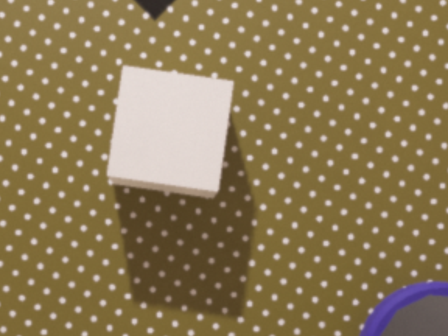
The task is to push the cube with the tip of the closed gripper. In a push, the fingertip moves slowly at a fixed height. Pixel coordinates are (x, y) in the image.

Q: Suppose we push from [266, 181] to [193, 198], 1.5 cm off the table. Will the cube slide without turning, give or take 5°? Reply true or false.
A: false
